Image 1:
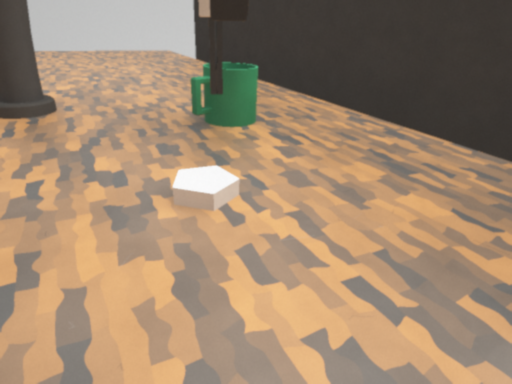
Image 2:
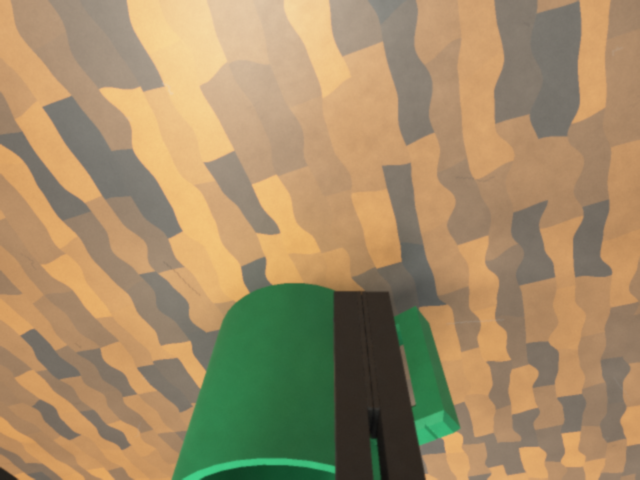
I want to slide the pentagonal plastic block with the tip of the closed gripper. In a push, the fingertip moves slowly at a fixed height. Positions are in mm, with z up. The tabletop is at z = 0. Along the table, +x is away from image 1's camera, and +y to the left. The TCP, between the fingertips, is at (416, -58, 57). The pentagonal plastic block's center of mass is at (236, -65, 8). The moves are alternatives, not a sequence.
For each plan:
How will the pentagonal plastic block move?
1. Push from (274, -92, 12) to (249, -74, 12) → It slides along with almost no turn.
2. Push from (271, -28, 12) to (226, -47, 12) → It slides, and turns counterclockwise by about 40° (seen from above).
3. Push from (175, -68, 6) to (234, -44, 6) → It slides, and turns clockwise by about 35° (seen from above).
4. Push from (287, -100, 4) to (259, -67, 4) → It slides, and turns counterclockwise by about 20° (seen from above).
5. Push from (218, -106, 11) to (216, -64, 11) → It slides, and turns clockwise by about 35° (seen from above).
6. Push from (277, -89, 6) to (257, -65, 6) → It slides, and turns counterclockwise by about 20° (seen from above).
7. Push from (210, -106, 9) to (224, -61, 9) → It slides, and turns clockwise by about 35° (seen from above).
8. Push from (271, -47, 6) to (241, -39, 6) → It slides, and turns counterclockwise by about 30° (seen from above).
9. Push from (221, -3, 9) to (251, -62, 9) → It slides, and turns clockwise by about 25° (seen from above).
